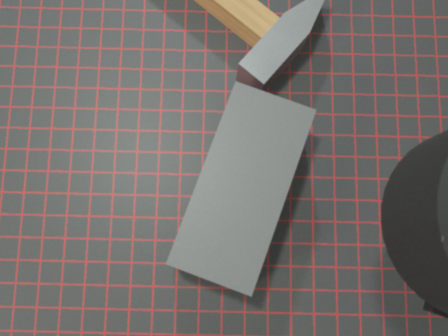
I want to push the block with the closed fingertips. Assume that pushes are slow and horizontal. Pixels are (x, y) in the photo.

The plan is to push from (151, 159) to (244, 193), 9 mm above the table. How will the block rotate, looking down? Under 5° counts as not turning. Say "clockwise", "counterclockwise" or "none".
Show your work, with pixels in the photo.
In the photo, it goes mostly right.
The center of mass is at (240, 189).
The push's line passes through the center of mass.
Pushing right, through the center of mass, slides it with almost no turn.
Answer: none
